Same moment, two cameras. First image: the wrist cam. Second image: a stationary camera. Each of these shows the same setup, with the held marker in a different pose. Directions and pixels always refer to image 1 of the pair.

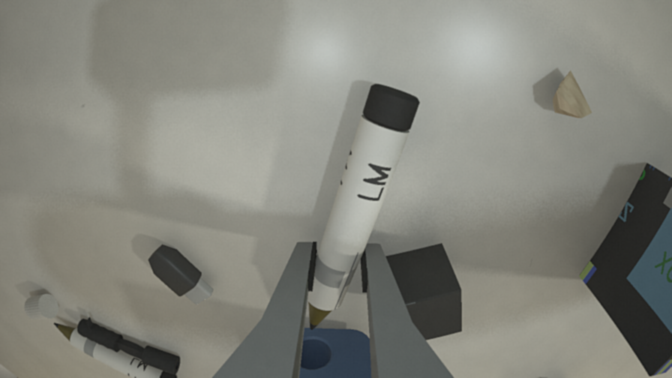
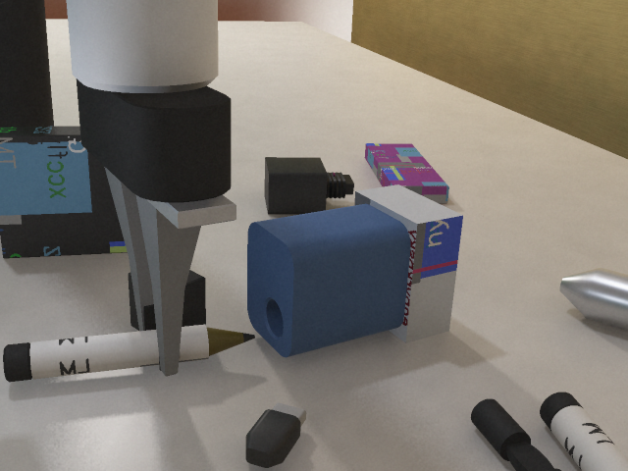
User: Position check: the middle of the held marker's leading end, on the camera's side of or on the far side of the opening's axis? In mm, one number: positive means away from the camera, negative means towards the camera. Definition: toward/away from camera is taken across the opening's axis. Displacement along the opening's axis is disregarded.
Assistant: 6.5
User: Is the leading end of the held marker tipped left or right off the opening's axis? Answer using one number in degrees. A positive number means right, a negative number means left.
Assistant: -15
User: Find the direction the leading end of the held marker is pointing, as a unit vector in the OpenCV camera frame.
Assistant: [-0.27, 0.88, 0.40]

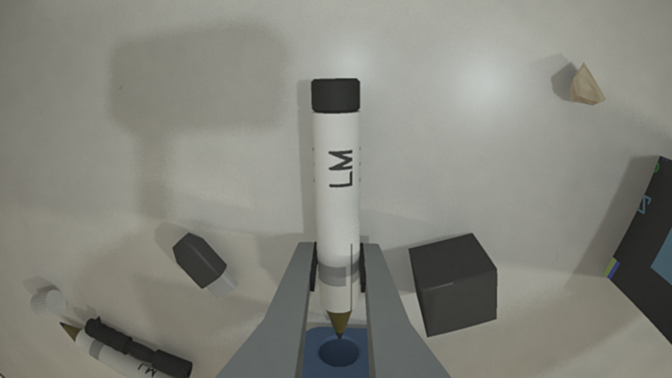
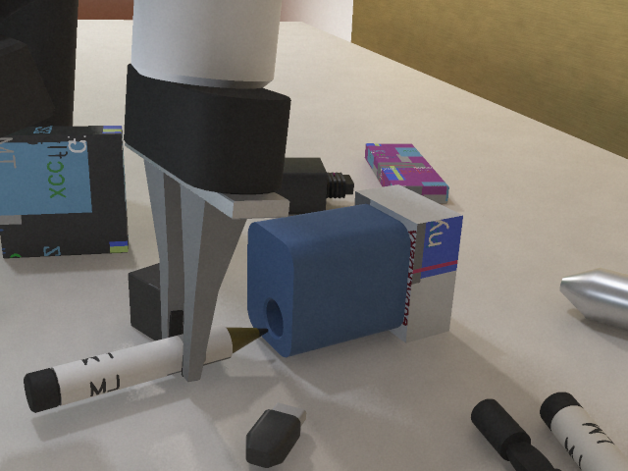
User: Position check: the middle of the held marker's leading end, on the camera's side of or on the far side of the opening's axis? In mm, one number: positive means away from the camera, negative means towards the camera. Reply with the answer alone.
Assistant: 5.1
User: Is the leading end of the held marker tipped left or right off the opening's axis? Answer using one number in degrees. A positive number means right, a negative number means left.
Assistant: 2
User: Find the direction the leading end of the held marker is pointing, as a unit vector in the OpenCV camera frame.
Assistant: [0.02, 0.95, 0.31]

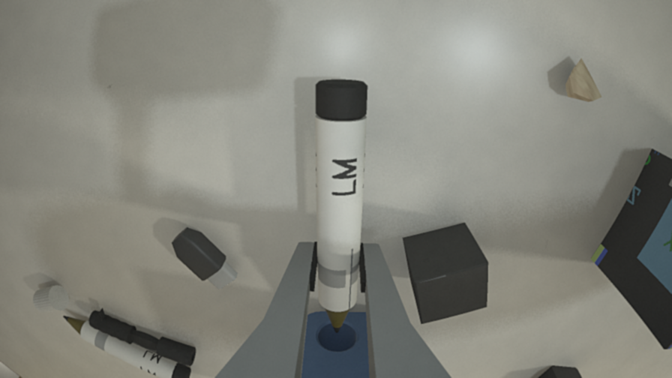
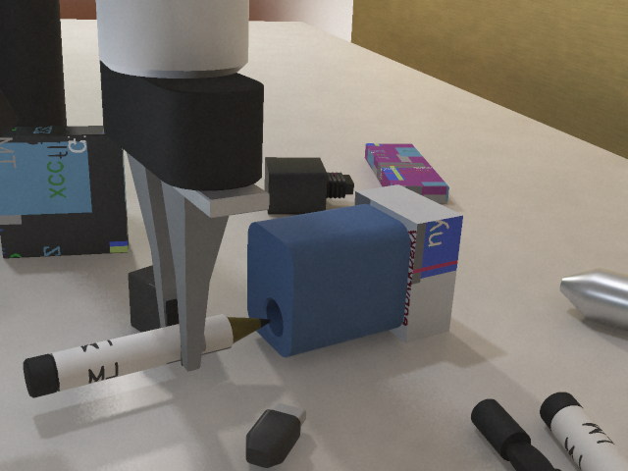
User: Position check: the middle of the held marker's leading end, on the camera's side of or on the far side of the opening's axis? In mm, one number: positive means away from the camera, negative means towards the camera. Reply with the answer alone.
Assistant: 0.5
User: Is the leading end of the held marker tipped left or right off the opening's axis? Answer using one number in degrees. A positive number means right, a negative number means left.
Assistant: 0
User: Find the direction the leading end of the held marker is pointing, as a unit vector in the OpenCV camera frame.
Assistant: [-0.01, 0.91, 0.41]

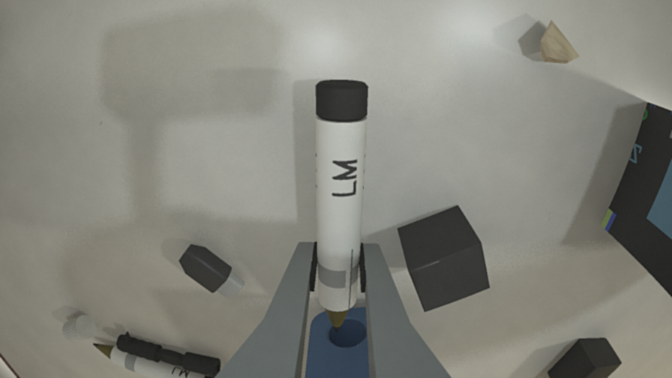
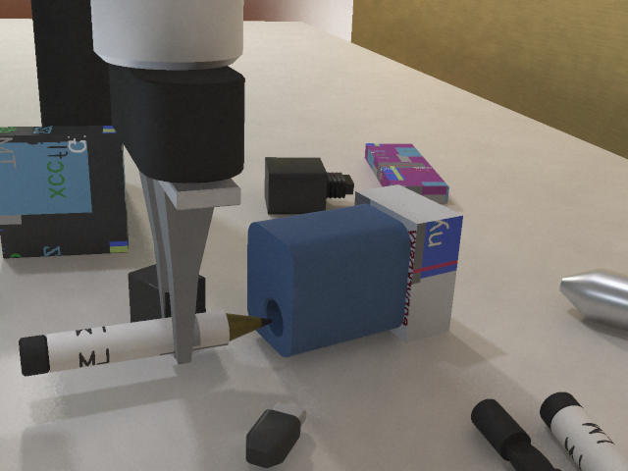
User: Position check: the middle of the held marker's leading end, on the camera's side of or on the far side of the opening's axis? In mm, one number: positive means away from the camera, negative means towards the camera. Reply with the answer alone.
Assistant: -1.0
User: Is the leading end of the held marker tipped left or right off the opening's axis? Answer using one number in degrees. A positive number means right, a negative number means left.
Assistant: -8
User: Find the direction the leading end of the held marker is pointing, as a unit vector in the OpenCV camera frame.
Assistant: [-0.01, 0.91, 0.42]

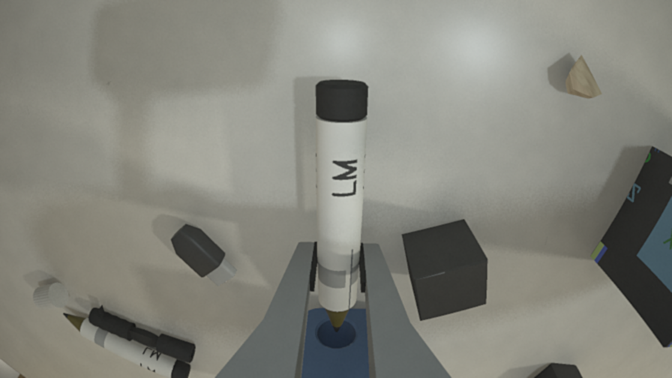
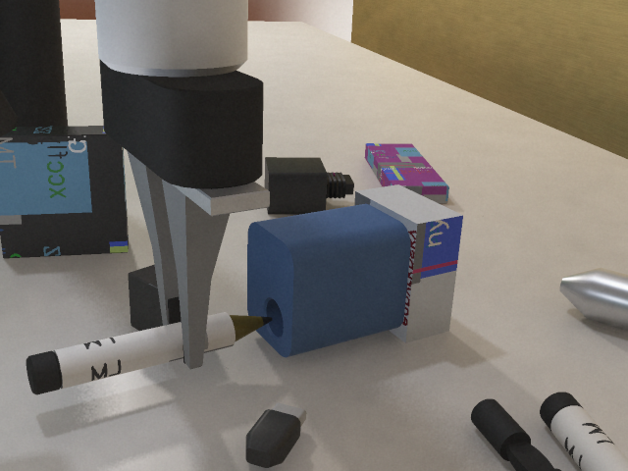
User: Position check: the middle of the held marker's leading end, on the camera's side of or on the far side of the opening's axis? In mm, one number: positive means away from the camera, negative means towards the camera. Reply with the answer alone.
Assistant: 0.0
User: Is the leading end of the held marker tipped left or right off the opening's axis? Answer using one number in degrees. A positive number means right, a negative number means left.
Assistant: 0
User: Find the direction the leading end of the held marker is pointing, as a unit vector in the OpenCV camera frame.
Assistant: [-0.01, 0.91, 0.42]

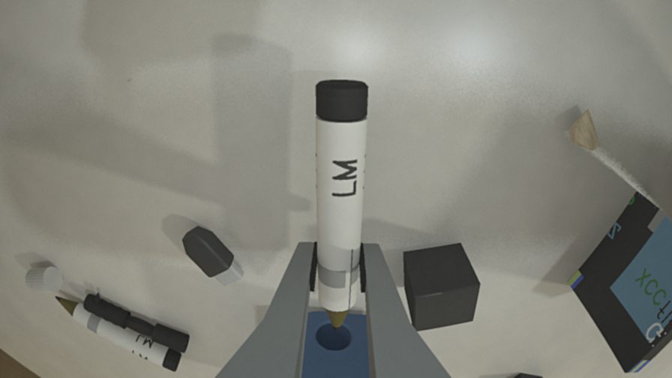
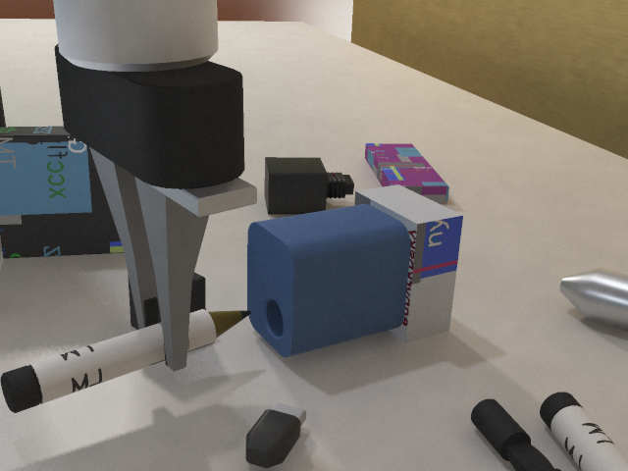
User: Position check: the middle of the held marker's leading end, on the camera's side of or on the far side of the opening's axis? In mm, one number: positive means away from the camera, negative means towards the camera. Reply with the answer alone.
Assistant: -5.9
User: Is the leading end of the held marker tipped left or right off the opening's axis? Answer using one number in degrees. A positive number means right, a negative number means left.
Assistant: 7
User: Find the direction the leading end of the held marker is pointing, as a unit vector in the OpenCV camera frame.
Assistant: [-0.01, 0.91, 0.42]
